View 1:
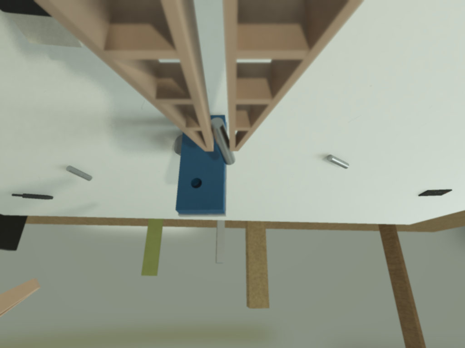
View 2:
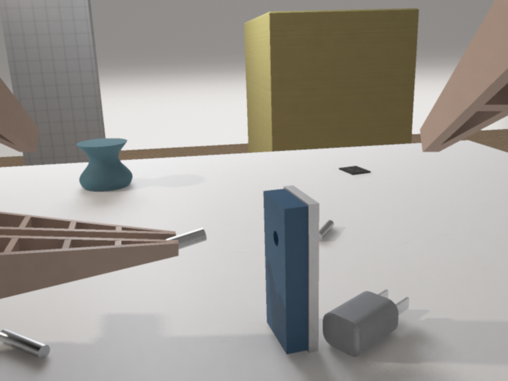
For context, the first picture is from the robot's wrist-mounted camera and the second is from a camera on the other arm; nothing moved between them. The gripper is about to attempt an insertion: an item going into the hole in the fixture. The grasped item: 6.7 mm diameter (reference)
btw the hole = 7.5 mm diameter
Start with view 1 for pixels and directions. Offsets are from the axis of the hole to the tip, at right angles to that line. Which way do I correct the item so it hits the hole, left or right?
left
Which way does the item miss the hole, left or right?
right
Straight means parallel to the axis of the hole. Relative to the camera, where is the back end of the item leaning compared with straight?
Away from the camera
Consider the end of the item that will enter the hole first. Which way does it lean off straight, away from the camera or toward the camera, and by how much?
Toward the camera, 10°
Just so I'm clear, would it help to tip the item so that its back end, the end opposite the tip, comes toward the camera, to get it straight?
Yes
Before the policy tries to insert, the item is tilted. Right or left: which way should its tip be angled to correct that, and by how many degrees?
Left, 5 degrees
